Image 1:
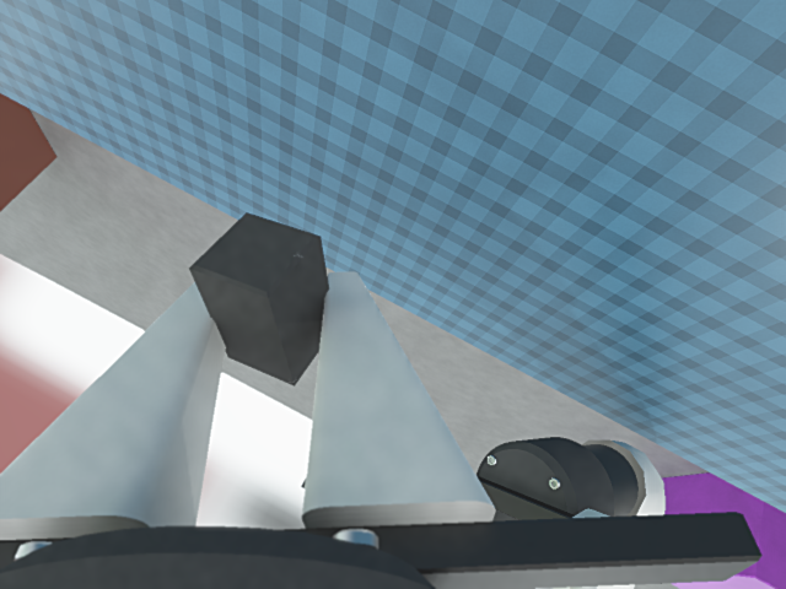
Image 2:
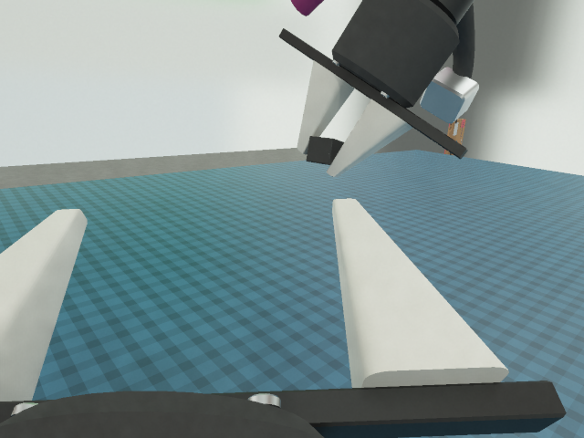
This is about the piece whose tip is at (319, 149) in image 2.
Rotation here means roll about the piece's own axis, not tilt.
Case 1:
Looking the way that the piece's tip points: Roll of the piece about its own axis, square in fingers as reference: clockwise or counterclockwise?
clockwise

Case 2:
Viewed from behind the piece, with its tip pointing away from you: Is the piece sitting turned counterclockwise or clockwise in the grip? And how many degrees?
clockwise, 28 degrees

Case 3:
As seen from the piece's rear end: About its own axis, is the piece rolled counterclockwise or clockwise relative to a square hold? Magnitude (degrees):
clockwise, 28 degrees

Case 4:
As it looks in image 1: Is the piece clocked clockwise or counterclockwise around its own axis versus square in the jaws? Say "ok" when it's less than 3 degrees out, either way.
clockwise
